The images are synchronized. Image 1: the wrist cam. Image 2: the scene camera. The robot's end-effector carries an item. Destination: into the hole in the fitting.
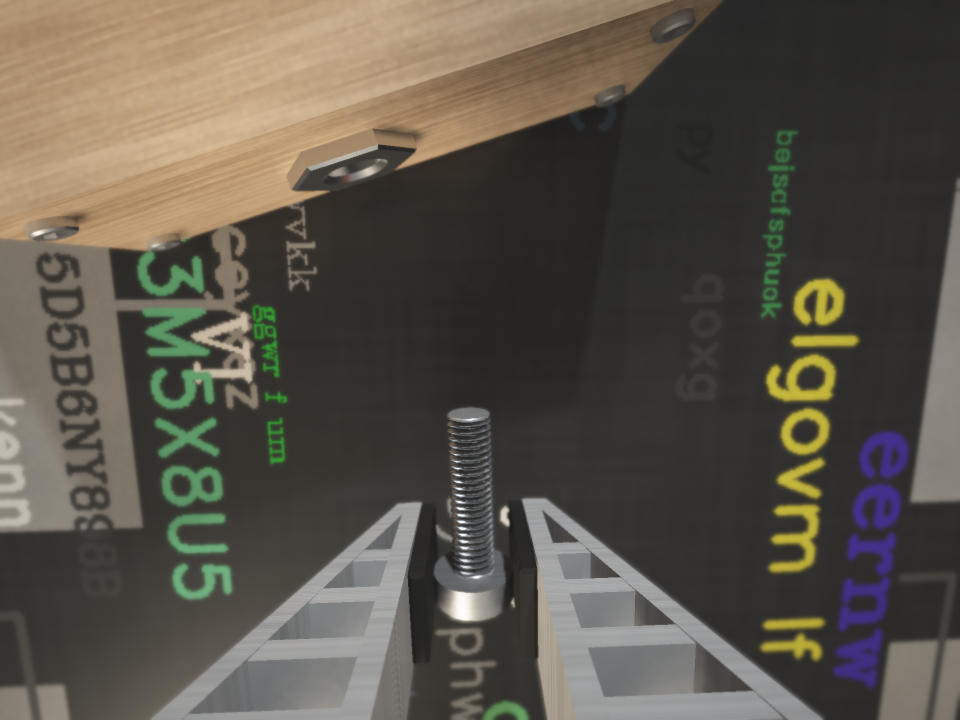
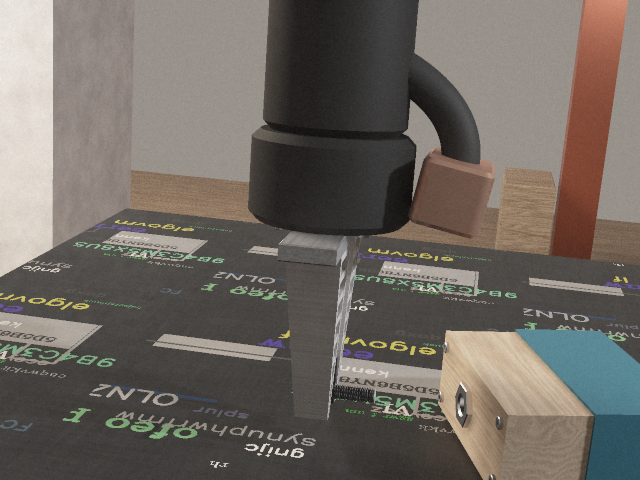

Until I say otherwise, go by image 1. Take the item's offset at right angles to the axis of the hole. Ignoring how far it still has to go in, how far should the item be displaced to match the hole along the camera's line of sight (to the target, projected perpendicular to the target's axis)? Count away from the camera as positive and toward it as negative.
+5.3 mm
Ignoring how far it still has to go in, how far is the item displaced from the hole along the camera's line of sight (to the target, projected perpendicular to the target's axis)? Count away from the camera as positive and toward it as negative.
-5.3 mm
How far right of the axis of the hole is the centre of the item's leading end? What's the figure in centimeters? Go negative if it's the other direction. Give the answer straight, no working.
+0.38
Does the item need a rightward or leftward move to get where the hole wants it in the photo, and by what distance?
Leftward, 3.8 mm
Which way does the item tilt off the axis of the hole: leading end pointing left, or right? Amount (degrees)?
Right, 16°
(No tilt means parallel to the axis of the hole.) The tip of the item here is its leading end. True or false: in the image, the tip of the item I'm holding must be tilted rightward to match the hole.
False
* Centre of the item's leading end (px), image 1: (468, 413)
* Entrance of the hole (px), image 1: (355, 172)
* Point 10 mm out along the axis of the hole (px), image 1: (381, 245)
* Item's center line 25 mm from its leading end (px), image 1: (474, 580)
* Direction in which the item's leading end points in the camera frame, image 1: [-0.03, -0.98, -0.18]
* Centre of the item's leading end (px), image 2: (375, 396)
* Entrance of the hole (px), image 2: (460, 404)
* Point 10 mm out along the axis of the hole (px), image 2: (435, 404)
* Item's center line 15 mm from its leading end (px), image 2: (336, 391)
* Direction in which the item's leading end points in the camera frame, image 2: [0.99, 0.10, -0.14]
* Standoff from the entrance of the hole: 3.49 cm
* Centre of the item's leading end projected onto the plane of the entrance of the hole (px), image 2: (465, 397)
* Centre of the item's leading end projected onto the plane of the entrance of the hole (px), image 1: (380, 153)
